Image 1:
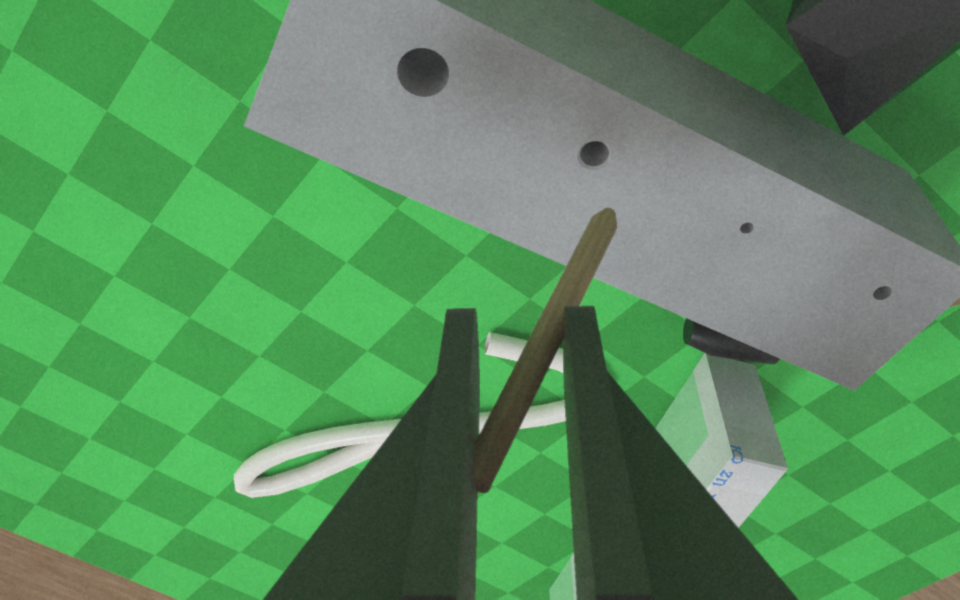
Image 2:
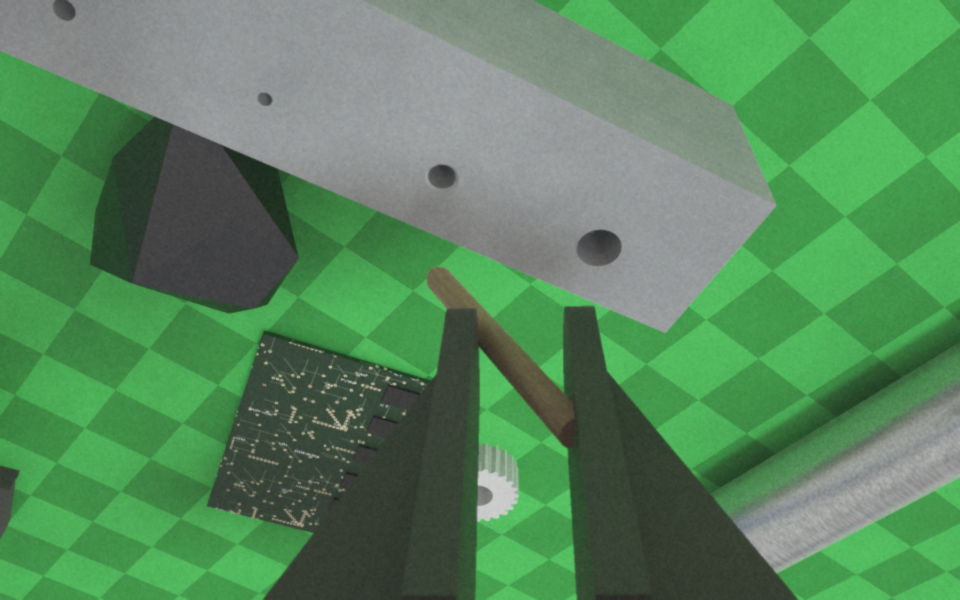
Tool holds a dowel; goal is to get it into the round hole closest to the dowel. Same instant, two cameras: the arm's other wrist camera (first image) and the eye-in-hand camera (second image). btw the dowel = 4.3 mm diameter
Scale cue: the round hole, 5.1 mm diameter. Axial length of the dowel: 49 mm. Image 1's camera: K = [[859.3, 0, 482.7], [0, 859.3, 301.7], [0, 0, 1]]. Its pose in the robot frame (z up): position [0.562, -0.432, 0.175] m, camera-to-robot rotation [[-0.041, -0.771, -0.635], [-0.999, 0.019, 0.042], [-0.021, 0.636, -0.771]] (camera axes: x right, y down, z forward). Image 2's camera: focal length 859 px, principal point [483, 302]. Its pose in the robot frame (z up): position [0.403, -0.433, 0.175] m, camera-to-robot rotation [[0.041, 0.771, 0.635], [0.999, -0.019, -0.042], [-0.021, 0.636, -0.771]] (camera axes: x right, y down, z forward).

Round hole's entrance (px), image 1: [594, 155]
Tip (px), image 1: [609, 212]
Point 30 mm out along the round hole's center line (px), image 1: [610, 255]
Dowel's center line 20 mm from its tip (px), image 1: [561, 308]
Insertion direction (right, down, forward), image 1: [0.02, -0.64, 0.77]
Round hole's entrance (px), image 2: [441, 178]
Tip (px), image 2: [433, 273]
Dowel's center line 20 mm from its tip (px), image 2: [479, 325]
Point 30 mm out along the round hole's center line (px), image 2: [430, 279]
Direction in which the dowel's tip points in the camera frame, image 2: [-0.38, -0.40, 0.83]
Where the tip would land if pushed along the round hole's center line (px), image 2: [441, 194]
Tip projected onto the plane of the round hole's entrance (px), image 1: [596, 137]
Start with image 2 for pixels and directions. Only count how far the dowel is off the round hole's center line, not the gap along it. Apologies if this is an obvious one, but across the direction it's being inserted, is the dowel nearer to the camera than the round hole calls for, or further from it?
further
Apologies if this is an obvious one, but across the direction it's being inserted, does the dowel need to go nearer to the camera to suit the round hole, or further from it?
nearer
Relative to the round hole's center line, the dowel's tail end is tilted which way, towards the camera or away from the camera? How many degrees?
17° towards
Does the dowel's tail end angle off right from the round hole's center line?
Yes
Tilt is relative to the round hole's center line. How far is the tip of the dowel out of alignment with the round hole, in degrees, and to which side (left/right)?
22 degrees, left
